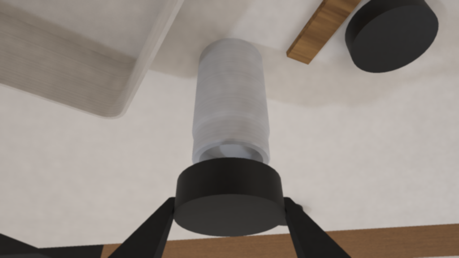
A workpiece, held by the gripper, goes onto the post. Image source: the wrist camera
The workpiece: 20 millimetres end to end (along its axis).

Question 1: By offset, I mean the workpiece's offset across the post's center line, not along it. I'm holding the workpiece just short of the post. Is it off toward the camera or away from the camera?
It's off toward the camera.
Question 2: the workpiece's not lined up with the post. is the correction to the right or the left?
to the right
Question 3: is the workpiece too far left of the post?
yes
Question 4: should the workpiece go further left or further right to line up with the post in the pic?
further right
